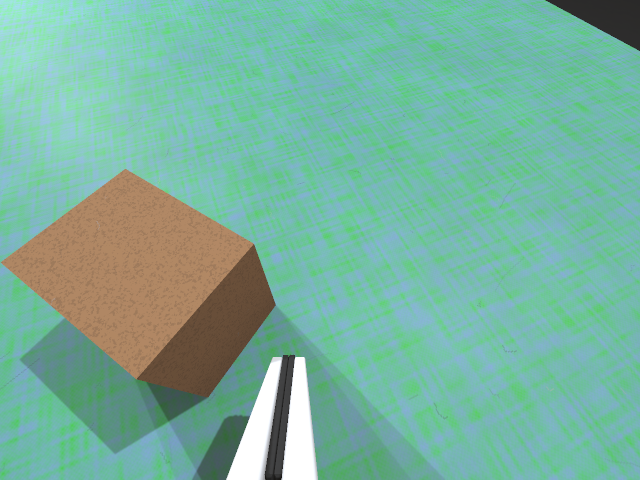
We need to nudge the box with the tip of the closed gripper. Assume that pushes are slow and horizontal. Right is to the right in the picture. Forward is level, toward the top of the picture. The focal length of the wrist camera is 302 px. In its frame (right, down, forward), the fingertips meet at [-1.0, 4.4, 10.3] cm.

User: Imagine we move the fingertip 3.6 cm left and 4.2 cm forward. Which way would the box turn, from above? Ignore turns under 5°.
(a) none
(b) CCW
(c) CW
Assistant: b

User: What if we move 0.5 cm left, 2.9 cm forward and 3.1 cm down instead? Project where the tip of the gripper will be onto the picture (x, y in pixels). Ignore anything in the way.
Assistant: [287, 316]

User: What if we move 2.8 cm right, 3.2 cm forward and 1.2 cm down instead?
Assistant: [361, 295]

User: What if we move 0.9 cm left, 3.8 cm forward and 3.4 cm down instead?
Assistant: [282, 299]

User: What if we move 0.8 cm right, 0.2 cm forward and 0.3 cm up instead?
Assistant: [313, 362]

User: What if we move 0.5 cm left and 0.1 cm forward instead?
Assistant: [276, 365]

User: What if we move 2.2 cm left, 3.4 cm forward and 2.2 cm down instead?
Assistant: [249, 299]

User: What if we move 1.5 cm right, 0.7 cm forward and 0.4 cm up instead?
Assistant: [334, 346]
